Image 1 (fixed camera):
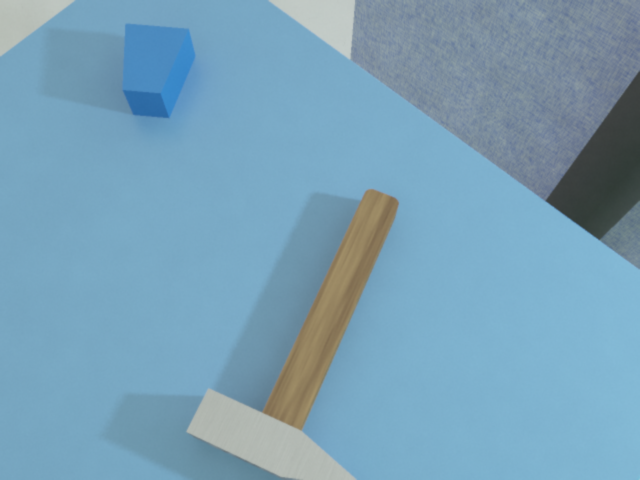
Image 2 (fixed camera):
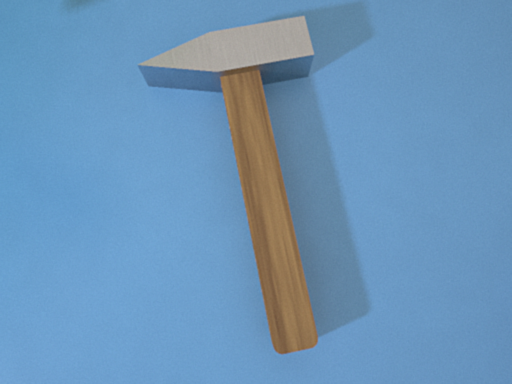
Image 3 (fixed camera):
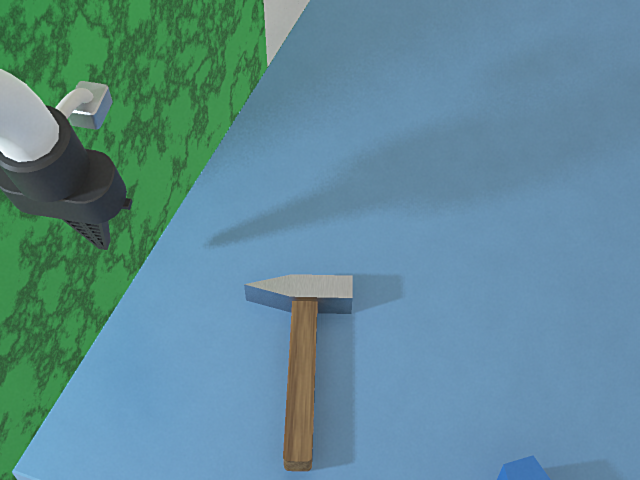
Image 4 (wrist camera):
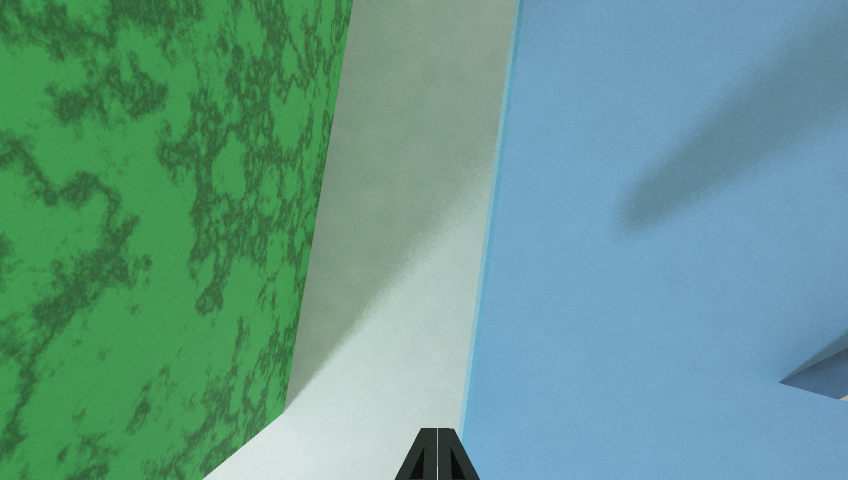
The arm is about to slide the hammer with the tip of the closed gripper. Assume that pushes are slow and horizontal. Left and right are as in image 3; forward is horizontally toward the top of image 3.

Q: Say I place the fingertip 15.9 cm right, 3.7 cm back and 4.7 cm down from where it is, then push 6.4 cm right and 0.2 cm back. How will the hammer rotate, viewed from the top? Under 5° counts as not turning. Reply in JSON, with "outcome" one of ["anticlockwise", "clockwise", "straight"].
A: {"outcome": "straight"}
